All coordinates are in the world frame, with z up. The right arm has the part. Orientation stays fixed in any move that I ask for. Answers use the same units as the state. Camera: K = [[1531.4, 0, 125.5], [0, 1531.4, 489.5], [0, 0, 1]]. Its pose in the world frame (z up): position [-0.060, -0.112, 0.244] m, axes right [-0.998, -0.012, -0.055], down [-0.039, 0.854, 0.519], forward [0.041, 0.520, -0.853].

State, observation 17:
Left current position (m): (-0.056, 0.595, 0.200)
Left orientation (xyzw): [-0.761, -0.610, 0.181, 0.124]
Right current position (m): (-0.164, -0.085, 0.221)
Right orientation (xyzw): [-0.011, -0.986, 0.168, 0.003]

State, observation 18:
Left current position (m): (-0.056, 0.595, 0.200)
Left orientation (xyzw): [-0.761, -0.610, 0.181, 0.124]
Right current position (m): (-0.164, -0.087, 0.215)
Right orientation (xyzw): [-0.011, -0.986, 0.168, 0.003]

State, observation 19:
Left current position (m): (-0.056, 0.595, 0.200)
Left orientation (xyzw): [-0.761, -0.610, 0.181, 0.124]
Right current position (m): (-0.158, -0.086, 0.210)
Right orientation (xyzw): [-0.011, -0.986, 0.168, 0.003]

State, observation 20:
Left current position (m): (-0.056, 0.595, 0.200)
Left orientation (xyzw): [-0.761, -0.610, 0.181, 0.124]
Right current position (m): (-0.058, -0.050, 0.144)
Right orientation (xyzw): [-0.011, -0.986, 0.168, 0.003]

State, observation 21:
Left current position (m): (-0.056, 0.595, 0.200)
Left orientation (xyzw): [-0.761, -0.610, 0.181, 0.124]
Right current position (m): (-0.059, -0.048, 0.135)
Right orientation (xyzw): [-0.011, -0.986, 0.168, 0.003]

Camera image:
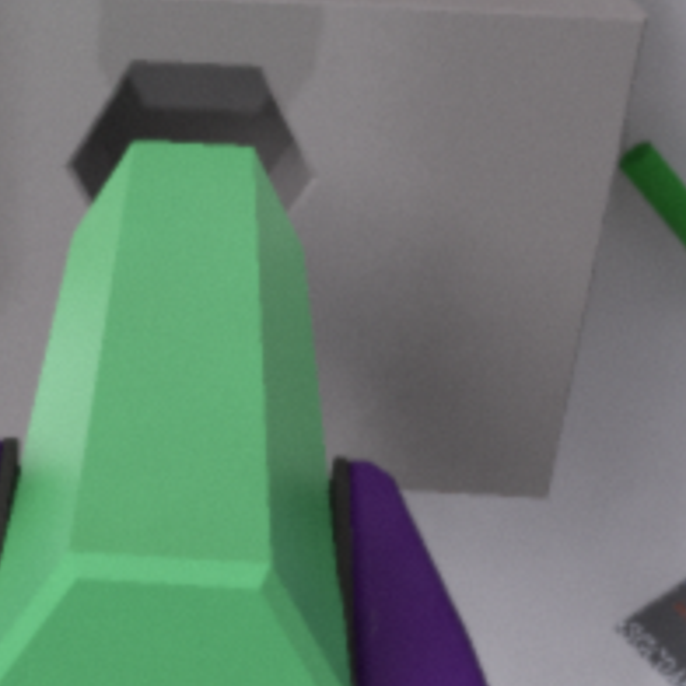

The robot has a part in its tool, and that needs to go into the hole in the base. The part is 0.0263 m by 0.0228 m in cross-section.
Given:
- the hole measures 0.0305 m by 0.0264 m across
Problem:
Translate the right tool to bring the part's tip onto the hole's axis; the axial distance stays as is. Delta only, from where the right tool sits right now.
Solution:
(0.000, 0.000, 0.000)
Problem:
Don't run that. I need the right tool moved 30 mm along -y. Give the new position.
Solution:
(-0.059, -0.078, 0.135)
